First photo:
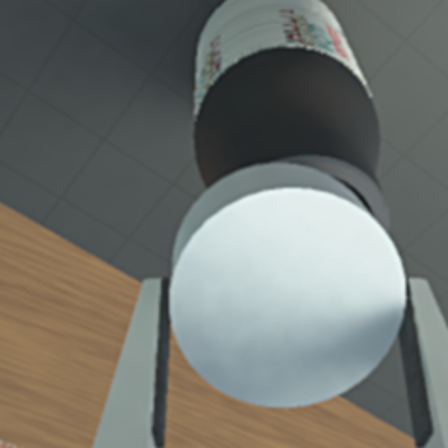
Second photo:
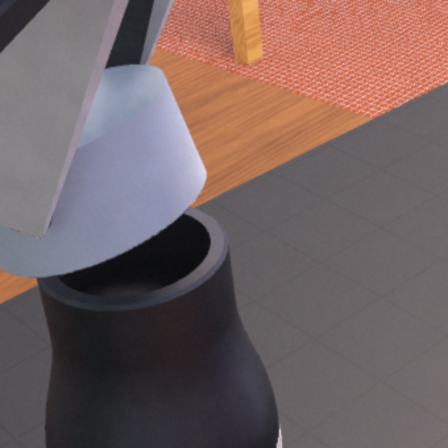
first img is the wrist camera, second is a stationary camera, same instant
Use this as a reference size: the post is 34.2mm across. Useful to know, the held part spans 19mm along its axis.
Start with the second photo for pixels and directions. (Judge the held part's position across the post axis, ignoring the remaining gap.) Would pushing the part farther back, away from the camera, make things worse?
No
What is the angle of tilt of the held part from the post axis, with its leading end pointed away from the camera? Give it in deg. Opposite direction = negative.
-8
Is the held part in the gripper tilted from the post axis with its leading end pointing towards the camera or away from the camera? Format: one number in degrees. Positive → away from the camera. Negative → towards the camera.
-8
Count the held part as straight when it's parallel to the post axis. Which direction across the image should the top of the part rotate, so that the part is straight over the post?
Right
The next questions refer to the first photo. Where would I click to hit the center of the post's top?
[303, 235]
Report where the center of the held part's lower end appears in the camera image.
[275, 264]
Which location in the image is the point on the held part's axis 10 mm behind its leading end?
[282, 284]
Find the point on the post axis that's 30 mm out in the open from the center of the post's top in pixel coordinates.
[322, 336]
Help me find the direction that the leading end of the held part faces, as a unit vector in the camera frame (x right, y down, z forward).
[-0.04, -0.33, 0.94]
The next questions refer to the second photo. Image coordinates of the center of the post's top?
[132, 249]
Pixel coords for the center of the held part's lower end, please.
[102, 213]
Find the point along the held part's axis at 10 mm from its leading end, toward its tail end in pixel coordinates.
[78, 162]
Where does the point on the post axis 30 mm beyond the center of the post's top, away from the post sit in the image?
[105, 98]
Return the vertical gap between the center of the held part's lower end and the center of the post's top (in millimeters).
11.6
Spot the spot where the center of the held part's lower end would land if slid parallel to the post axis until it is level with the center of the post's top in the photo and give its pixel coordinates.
[113, 269]
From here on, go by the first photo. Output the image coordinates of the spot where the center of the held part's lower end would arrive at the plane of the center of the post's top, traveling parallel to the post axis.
[271, 229]
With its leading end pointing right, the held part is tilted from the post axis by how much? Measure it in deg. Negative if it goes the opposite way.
-4
